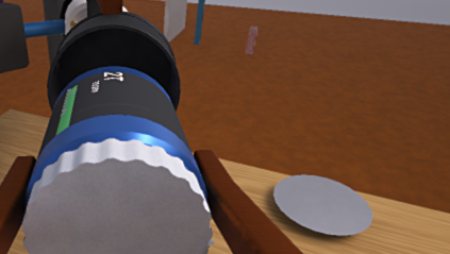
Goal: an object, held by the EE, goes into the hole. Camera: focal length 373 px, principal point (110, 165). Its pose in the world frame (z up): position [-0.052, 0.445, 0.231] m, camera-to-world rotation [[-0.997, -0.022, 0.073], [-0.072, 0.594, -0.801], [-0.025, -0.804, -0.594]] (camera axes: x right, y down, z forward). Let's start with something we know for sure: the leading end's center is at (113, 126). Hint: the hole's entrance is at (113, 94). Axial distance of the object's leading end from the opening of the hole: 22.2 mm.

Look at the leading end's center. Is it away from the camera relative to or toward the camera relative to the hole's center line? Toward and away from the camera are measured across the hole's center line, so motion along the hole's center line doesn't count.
away
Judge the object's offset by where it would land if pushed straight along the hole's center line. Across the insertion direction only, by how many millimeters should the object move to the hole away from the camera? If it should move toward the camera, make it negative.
-9.4 mm
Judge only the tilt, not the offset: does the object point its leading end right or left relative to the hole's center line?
left
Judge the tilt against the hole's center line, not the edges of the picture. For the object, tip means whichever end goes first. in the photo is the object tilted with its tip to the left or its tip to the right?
left
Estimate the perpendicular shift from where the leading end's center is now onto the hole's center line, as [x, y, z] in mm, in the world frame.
[0.5, -0.9, 9.4]
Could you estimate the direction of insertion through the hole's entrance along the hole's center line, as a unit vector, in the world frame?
[0.04, -0.99, -0.09]
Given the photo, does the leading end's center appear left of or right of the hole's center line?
right
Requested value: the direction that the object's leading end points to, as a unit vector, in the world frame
[0.08, -0.99, -0.10]
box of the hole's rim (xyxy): [50, 28, 176, 149]
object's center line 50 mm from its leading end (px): (115, 178)
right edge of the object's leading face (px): (170, 129)
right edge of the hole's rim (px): (176, 98)
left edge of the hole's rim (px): (50, 90)
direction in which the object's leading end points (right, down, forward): [-0.01, -0.51, 0.86]
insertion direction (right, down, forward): [0.03, -0.52, 0.86]
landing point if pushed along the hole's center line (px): (114, 109)
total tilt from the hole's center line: 2°
